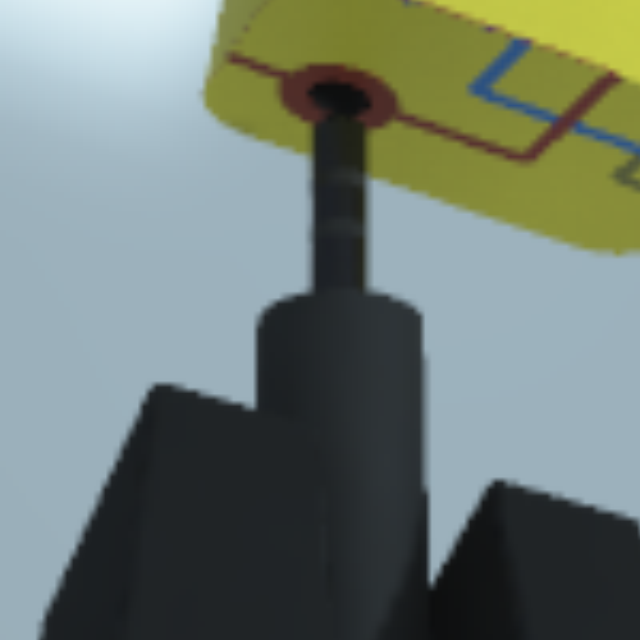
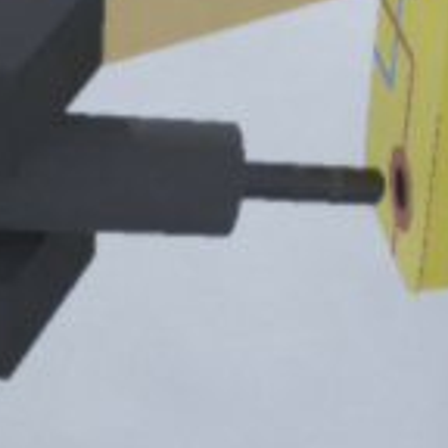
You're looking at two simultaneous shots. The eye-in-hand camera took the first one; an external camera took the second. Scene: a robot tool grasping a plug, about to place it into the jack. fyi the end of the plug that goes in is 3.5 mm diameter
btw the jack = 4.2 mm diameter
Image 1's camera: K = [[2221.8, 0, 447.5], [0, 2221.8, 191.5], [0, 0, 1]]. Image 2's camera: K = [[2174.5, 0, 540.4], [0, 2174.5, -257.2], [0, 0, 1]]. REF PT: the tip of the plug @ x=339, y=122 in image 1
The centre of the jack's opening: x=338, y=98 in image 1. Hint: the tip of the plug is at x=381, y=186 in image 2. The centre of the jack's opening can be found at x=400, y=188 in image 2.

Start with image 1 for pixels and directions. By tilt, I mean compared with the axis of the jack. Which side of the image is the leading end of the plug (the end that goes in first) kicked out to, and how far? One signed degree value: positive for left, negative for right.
9°

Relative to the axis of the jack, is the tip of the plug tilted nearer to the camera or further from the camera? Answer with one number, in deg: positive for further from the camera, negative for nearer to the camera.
-2

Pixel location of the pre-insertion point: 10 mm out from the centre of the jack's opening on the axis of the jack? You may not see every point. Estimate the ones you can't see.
x=315, y=233

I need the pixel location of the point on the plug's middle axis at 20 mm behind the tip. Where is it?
x=340, y=416

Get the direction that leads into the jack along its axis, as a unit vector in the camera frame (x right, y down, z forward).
[0.12, -0.86, 0.50]

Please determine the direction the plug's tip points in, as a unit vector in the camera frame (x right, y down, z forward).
[-0.03, -0.89, 0.46]

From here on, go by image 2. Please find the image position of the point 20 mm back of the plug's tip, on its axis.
x=162, y=176

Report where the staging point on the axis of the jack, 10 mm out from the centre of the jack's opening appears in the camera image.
x=292, y=198

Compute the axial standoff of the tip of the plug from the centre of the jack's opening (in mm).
2

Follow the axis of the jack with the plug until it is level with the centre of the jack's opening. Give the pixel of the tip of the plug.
x=400, y=185

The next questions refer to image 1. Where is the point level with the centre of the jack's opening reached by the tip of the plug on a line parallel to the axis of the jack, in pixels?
x=343, y=98
